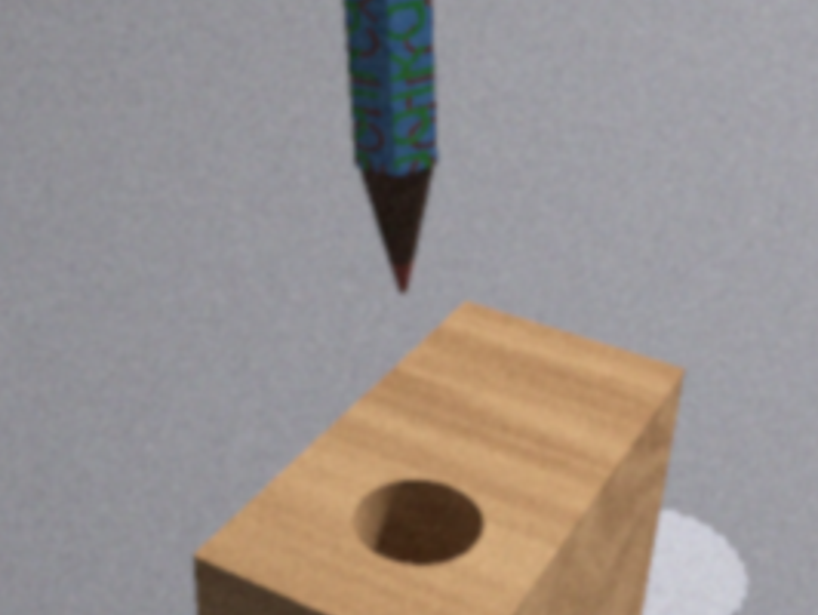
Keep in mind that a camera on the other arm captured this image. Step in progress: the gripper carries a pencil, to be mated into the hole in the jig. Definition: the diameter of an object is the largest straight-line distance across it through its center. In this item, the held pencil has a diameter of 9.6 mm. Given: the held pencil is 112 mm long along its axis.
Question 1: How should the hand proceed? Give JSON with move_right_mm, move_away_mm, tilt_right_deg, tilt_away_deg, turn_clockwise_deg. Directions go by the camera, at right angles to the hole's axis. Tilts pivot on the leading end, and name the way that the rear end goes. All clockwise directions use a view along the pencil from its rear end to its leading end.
{"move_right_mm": 2.8, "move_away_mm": -5.0, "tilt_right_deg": 4, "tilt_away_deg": 0, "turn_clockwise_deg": 0}

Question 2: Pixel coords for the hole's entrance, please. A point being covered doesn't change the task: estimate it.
(418, 520)

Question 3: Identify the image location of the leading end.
(403, 291)

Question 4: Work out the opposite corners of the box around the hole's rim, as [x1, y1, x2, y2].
[353, 479, 483, 565]

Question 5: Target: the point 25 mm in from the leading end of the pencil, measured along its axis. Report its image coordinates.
(392, 70)

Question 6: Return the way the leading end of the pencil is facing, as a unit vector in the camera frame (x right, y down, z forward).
[0.04, 0.86, 0.52]

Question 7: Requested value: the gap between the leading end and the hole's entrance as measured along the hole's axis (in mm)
28 mm

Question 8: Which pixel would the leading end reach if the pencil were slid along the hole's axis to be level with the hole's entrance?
(395, 491)

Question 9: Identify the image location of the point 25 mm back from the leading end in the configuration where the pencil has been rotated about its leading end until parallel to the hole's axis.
(411, 69)

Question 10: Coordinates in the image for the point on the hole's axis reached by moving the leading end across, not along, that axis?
(428, 316)
